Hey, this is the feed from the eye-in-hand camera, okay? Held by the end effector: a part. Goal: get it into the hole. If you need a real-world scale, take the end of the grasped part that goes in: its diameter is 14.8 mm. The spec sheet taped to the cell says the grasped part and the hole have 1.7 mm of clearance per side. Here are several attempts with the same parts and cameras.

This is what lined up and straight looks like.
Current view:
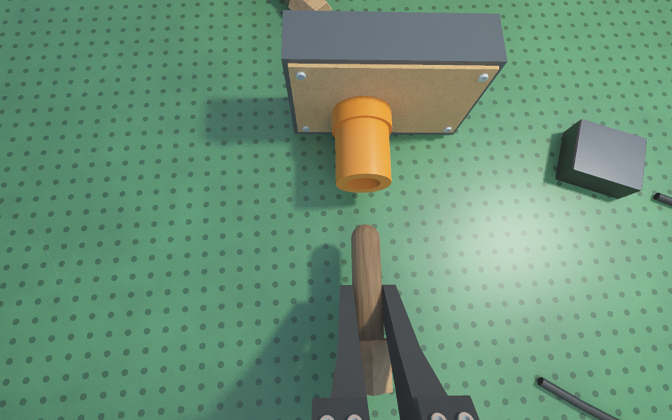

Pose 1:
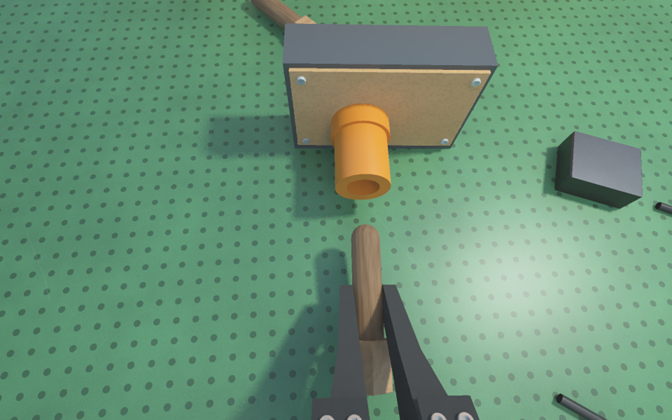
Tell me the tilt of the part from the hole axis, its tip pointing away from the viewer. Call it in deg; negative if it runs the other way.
-8.4

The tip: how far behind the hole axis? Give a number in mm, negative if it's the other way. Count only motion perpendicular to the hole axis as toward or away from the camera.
+2.7

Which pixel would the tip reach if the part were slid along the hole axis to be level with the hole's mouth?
[363, 190]

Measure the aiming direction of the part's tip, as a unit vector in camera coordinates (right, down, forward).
[-0.01, -0.96, 0.27]

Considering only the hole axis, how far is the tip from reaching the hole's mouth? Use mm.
20.3 mm

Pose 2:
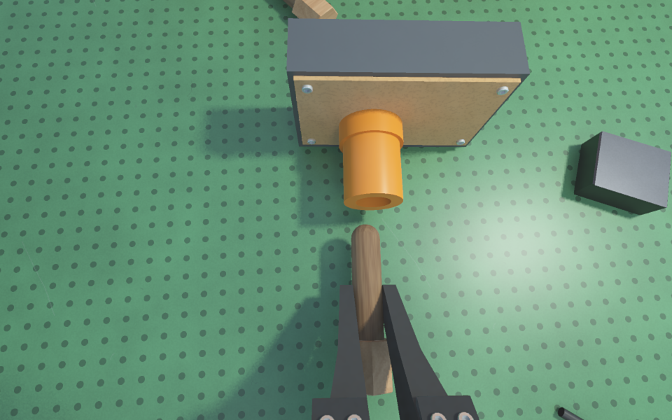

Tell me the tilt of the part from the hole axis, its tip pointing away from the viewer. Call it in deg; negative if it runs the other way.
0.0

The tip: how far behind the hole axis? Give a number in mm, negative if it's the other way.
+7.7

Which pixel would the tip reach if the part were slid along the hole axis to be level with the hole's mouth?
[364, 206]

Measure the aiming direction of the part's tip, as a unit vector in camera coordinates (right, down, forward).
[-0.01, -0.96, 0.26]

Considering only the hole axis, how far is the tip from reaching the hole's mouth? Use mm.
9.7 mm

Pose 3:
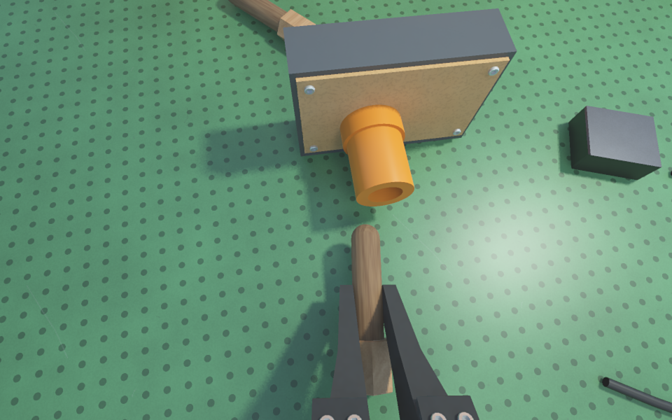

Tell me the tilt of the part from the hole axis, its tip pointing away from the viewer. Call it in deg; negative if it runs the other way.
-3.9

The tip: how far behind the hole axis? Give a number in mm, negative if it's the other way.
+6.9

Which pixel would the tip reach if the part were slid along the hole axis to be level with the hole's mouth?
[361, 204]

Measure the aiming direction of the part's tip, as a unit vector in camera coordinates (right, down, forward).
[-0.01, -0.96, 0.27]

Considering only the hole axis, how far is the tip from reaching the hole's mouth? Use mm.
11.4 mm

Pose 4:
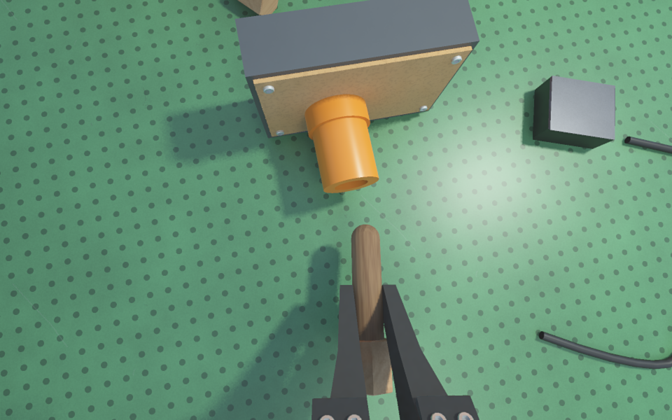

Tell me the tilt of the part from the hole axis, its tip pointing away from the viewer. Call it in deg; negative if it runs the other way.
+8.3

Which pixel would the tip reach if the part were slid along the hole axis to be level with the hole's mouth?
[356, 184]

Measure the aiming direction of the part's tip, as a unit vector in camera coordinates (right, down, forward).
[-0.01, -0.96, 0.27]

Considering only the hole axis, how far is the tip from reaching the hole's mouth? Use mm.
22.0 mm

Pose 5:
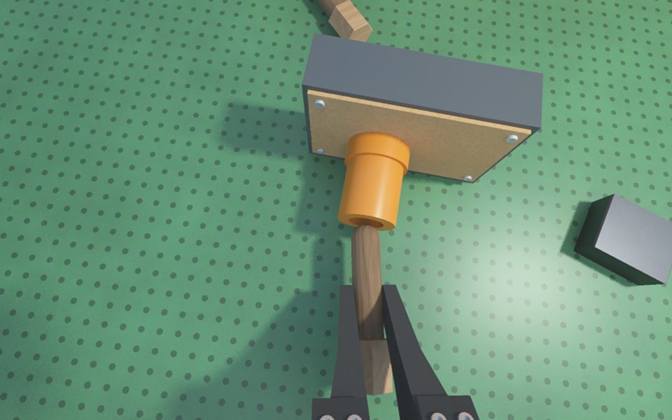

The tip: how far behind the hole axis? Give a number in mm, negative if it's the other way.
+2.9

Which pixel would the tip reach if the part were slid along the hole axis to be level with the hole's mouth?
[365, 224]

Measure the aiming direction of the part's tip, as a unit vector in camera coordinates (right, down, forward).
[-0.01, -0.96, 0.27]

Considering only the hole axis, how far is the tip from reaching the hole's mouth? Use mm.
0.4 mm

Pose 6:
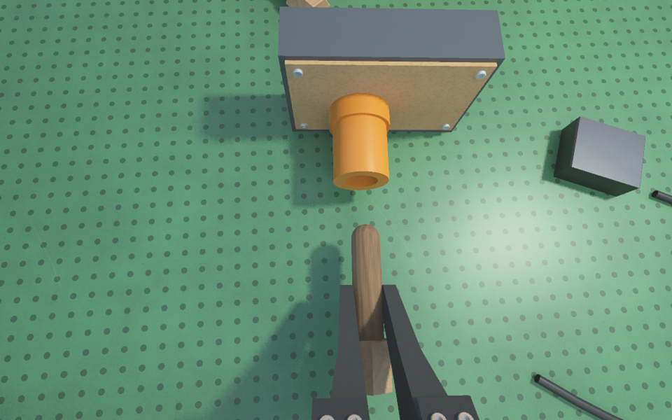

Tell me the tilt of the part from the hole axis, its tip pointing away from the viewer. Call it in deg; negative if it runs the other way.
0.0

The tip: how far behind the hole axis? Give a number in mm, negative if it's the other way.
+0.3

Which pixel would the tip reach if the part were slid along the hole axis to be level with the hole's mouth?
[363, 181]

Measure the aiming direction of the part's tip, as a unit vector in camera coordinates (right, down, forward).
[-0.01, -0.97, 0.26]

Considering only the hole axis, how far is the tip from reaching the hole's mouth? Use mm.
23.8 mm

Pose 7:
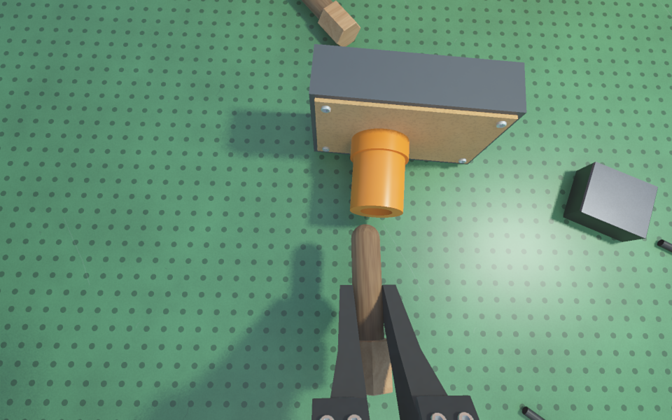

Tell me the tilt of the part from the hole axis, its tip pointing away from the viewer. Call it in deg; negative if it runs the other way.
+2.4

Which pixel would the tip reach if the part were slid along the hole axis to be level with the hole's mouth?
[366, 205]

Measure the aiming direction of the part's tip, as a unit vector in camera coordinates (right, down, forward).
[-0.01, -0.96, 0.27]

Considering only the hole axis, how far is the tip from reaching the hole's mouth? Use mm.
10.4 mm
